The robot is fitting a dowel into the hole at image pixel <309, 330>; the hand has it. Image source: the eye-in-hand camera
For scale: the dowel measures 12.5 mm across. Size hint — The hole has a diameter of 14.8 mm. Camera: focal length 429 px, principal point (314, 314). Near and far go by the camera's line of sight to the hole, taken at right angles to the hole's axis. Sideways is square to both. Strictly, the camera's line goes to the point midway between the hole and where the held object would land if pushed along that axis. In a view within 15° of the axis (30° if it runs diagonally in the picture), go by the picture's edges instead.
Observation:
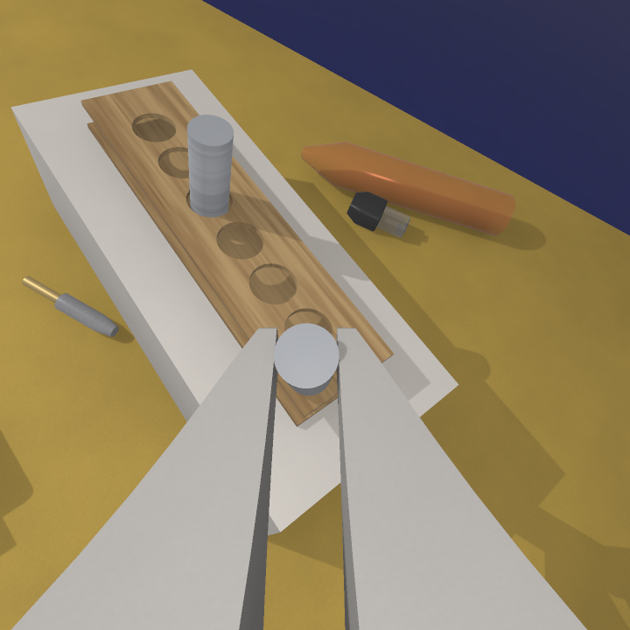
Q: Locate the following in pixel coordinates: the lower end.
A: (309, 372)

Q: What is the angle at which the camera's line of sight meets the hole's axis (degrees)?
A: 29

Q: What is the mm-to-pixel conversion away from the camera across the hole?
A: 3.0

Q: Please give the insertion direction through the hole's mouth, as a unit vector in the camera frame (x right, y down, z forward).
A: [-0.22, 0.47, 0.85]

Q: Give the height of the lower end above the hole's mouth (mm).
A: 2.3

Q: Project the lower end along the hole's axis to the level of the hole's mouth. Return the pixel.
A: (307, 375)

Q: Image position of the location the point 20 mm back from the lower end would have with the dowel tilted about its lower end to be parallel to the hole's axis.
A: (326, 341)

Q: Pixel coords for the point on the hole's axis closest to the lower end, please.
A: (310, 326)

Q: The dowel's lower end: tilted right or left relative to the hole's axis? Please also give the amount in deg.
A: 4° right

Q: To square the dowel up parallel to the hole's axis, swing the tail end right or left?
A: right

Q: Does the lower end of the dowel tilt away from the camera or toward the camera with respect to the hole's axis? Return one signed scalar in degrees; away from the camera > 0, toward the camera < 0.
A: 20

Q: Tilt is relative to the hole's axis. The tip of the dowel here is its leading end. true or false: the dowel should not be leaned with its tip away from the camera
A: true

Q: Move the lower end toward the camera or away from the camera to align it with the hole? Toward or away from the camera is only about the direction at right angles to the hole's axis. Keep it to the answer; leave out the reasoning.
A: away

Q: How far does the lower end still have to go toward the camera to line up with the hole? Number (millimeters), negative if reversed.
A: -13.1
